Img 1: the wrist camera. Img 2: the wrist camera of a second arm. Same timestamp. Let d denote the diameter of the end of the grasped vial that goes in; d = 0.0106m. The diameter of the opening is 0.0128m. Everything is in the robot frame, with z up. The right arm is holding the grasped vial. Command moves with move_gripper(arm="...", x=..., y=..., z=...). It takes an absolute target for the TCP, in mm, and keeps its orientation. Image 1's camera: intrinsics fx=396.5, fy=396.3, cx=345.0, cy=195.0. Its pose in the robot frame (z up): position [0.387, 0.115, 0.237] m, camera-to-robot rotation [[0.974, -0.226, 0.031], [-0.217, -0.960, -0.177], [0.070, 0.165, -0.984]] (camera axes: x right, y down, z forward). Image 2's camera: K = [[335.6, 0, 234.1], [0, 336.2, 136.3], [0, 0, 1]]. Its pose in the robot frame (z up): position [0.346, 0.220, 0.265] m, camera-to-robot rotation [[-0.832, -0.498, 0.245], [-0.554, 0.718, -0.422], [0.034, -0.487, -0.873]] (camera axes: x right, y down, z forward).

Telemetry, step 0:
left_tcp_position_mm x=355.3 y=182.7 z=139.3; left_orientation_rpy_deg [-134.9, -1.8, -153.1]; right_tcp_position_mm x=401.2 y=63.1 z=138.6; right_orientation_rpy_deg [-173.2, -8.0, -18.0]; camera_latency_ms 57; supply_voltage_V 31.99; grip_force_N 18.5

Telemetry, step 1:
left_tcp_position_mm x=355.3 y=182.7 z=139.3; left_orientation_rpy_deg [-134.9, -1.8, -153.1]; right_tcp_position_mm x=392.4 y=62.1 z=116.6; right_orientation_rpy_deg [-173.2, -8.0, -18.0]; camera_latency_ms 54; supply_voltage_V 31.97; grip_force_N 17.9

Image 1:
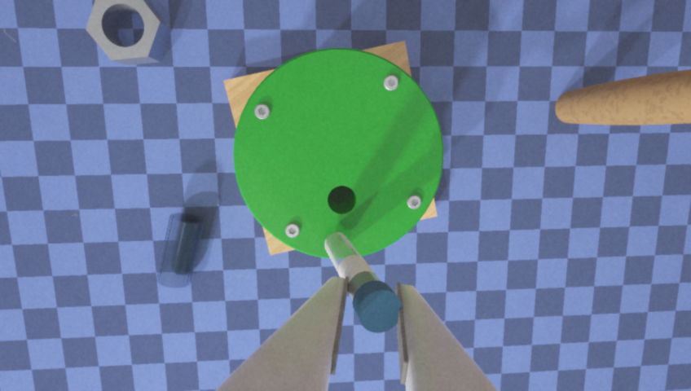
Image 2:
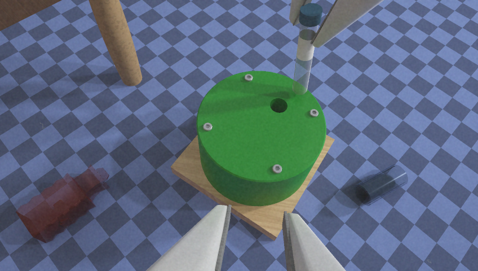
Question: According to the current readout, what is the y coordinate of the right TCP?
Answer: 62.1 mm

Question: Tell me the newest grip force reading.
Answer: 17.9 N

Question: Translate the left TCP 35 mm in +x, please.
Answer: move_gripper(arm="left", x=390.3, y=182.7, z=139.3)
